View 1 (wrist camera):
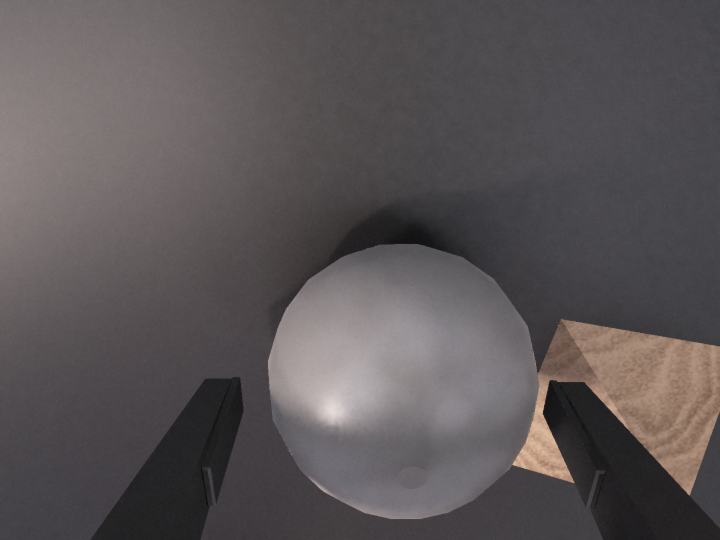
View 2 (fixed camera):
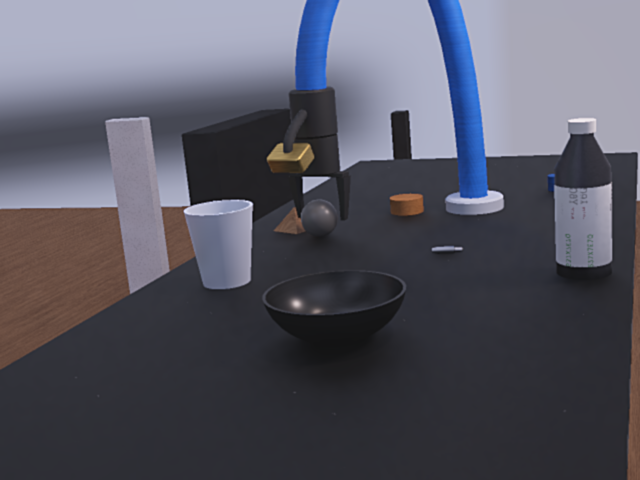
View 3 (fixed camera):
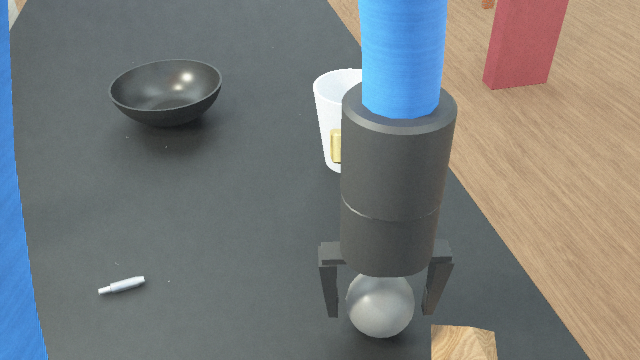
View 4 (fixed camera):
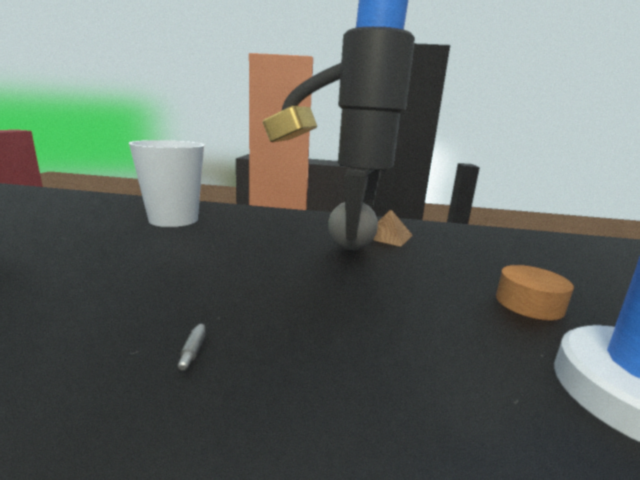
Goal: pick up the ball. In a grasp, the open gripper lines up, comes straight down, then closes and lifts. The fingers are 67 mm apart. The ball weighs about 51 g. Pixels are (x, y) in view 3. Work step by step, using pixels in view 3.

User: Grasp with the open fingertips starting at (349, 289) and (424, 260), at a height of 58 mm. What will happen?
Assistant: Way in: clear.
Between the pads: nothing. They close 4 mm short of it.
Answer: The fingers miss it, and close on air.
